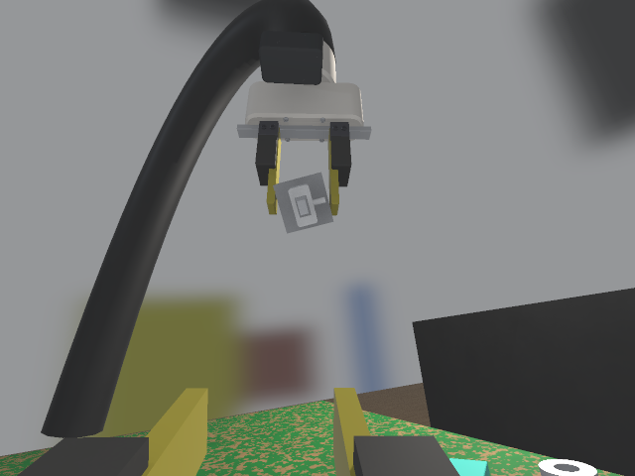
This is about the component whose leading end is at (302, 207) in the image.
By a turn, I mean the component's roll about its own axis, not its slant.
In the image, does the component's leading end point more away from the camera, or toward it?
Toward
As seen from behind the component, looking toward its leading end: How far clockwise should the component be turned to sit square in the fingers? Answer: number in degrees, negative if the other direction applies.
-15.3
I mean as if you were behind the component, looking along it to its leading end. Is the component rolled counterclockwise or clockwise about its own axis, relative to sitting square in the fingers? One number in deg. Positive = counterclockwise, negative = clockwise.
-15.3
